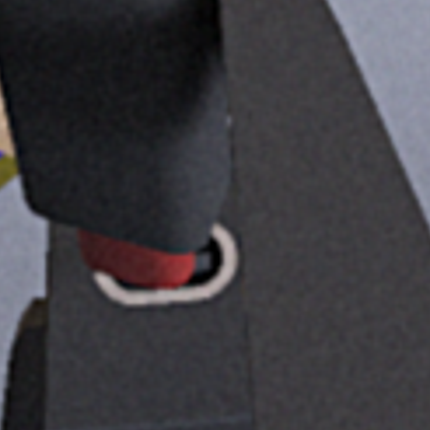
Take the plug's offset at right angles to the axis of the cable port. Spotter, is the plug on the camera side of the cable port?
Yes

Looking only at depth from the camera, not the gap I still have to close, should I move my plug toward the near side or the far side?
Toward the far side.

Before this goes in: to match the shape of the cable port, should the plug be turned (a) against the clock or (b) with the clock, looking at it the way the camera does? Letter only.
a

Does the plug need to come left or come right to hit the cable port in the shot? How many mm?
Right, 2.5 mm

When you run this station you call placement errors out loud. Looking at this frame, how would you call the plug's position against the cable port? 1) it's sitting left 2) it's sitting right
1

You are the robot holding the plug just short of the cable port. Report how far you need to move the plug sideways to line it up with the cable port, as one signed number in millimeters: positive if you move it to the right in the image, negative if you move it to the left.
+2.5 mm
